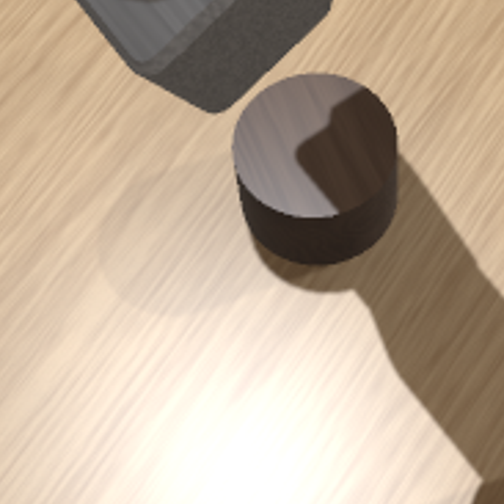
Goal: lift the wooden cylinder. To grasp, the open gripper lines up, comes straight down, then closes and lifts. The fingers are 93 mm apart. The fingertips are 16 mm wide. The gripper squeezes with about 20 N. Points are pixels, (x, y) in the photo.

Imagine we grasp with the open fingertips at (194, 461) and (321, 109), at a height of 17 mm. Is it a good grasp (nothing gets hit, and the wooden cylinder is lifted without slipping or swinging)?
No
